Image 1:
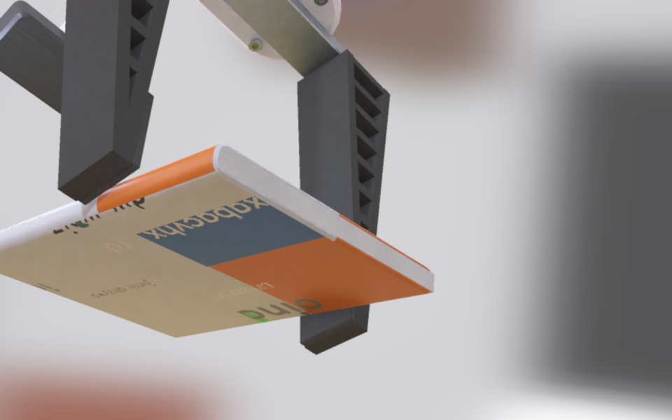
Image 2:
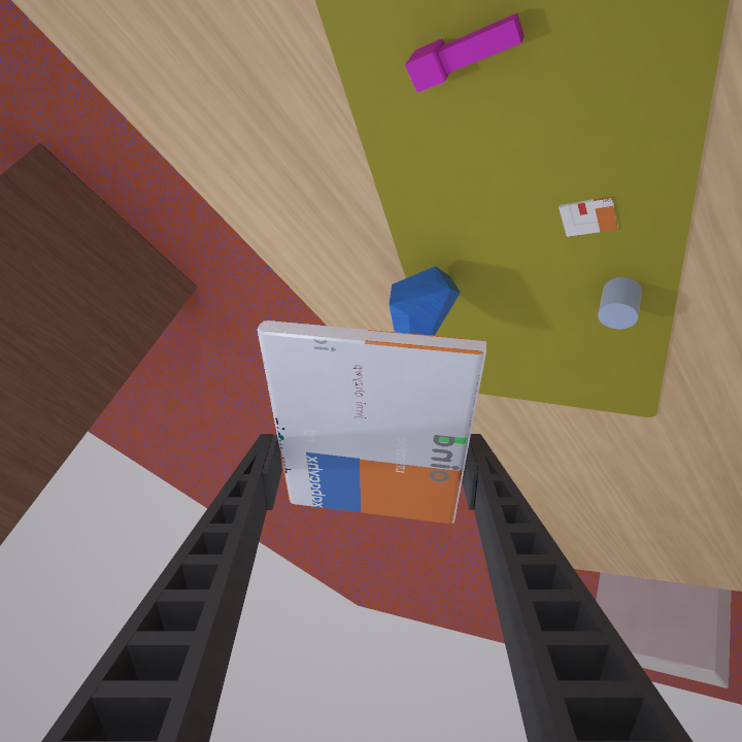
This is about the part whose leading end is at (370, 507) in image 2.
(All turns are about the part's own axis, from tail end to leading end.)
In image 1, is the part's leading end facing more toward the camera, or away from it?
Toward
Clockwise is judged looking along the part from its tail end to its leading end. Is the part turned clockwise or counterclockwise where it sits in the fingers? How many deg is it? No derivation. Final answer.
Clockwise, 8 degrees
